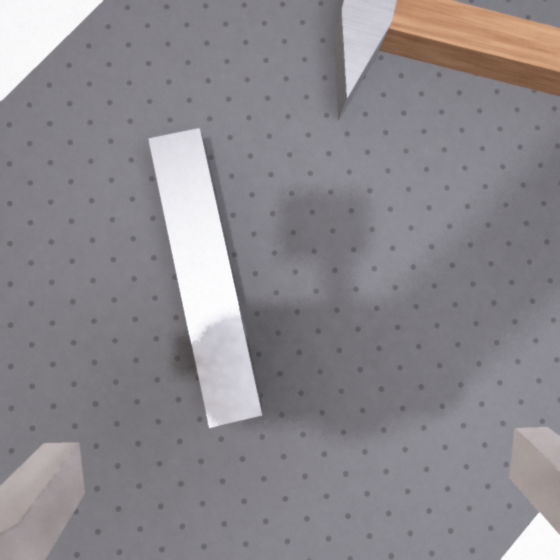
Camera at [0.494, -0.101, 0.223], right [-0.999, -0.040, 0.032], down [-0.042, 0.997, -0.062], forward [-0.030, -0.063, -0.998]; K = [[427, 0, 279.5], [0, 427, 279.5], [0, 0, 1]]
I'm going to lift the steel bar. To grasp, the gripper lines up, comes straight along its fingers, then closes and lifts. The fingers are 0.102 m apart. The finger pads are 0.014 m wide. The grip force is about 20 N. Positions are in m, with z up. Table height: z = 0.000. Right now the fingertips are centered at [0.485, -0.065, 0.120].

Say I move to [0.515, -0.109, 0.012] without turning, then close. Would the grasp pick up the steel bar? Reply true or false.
true

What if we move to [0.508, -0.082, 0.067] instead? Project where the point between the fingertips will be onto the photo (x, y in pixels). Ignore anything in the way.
[224, 356]

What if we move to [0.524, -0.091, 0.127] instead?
[130, 347]

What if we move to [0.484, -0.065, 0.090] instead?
[294, 426]

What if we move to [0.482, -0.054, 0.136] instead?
[320, 548]

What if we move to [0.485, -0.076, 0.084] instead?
[292, 385]

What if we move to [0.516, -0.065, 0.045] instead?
[209, 392]

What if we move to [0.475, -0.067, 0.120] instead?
[343, 453]
